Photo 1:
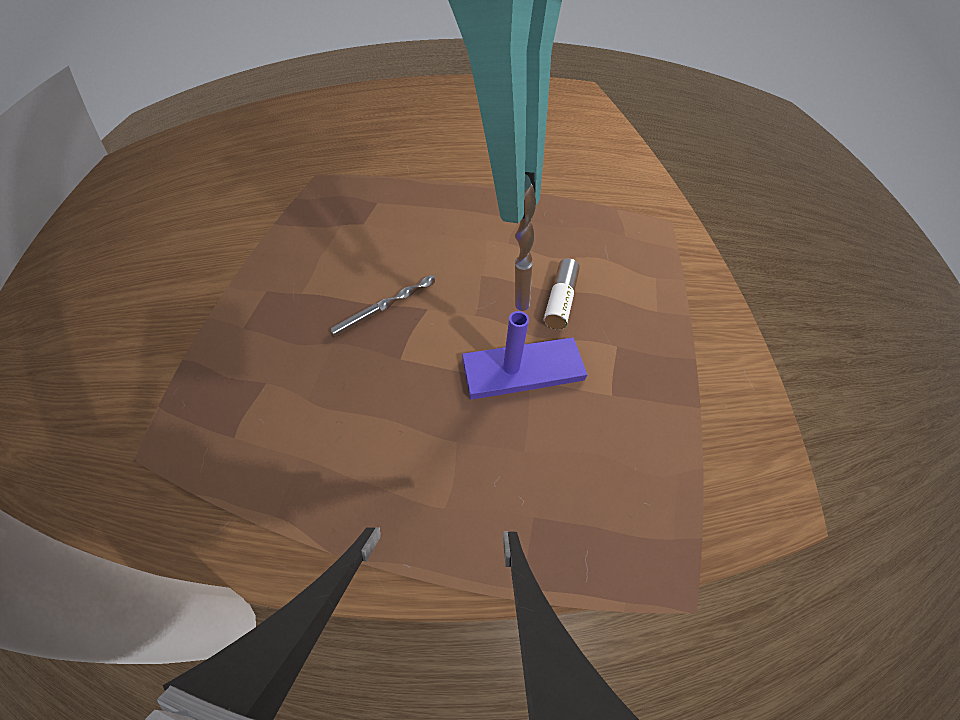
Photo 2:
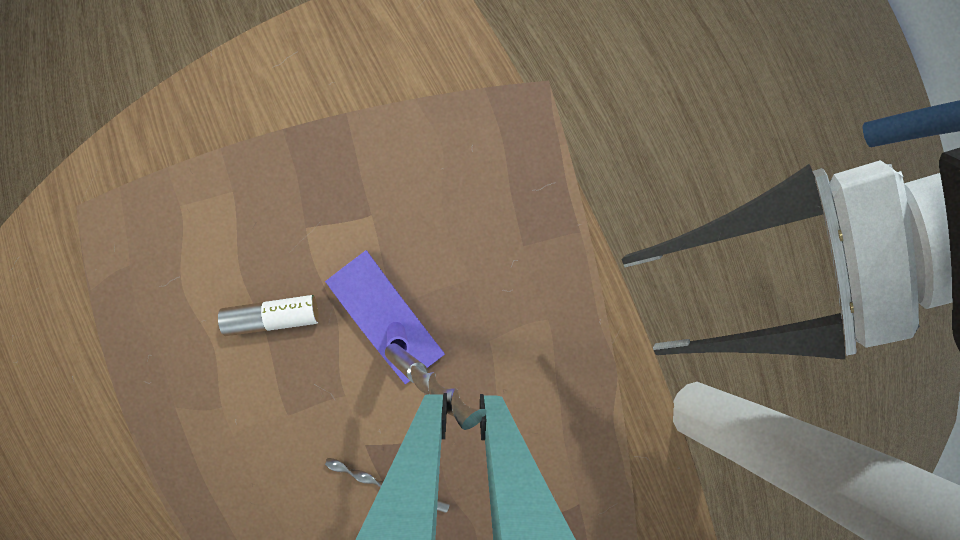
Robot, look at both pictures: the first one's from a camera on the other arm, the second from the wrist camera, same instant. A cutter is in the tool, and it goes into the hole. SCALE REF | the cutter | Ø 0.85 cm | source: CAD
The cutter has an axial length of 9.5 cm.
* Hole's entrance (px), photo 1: (519, 318)
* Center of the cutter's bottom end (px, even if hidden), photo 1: (522, 304)
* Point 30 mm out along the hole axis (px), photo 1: (524, 283)
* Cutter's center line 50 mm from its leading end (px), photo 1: (524, 252)
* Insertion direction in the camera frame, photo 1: [-0.02, 0.54, 0.84]
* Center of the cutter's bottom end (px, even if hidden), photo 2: (392, 351)
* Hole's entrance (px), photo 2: (398, 347)
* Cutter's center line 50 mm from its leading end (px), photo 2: (424, 378)
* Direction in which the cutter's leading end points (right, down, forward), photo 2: [-0.42, -0.01, 0.91]
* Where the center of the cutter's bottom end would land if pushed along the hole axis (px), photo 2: (392, 347)
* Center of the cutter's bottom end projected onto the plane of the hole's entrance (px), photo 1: (520, 315)

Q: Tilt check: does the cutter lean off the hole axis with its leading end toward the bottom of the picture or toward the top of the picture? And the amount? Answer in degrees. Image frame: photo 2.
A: Up, 0.1°

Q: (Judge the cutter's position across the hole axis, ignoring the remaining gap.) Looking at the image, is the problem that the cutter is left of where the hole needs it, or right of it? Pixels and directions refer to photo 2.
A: It's left of it.

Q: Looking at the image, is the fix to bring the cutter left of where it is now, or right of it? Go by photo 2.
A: The fix is to bring it right.

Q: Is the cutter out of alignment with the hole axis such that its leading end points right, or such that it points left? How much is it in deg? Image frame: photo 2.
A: Left, 12.5°
